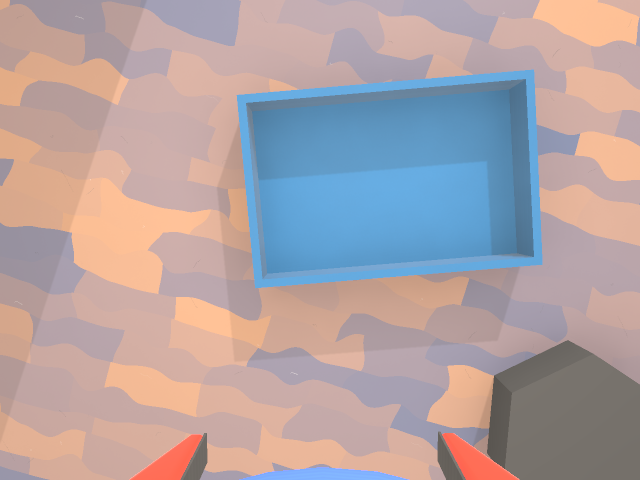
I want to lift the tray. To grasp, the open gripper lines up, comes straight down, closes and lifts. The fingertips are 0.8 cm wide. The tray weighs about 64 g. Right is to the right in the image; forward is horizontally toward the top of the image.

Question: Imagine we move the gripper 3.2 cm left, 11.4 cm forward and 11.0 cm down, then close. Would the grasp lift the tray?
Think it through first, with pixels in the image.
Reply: Open fingertips: (196, 109) and (318, 108)
Their height above the table: 0.5 cm
Way in: a finger hits the tray at (319, 91).
Answer: No.
